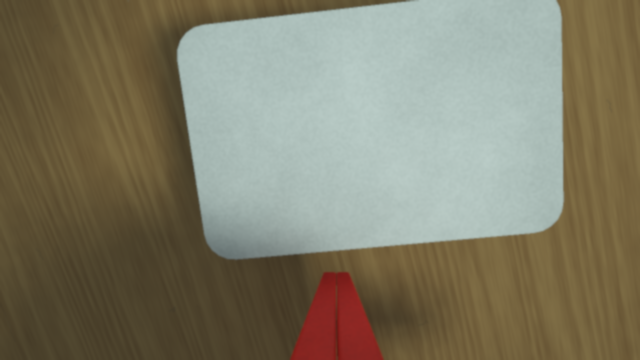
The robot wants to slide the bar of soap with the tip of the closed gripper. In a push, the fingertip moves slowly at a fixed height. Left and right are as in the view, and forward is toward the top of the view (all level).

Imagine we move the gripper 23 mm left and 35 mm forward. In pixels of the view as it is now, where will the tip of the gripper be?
(249, 166)

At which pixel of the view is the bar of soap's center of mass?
(369, 127)

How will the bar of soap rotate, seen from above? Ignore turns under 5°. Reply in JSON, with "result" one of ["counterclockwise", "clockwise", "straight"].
{"result": "clockwise"}
